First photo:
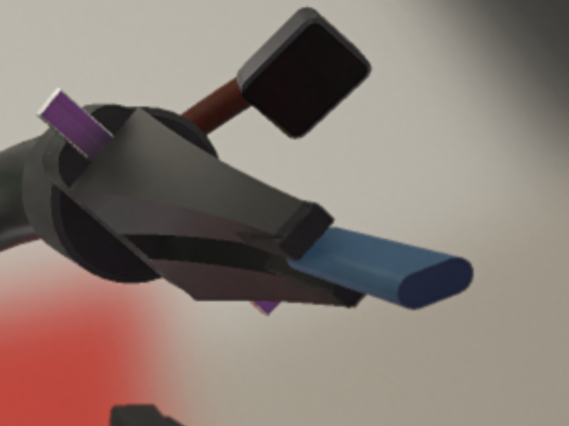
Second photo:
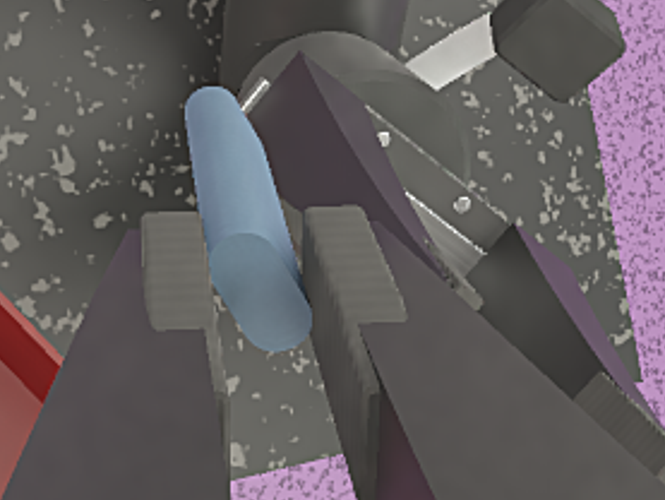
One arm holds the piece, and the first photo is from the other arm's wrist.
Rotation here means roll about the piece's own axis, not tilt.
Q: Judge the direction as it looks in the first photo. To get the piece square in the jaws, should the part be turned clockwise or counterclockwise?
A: counterclockwise
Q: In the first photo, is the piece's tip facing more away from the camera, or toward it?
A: toward
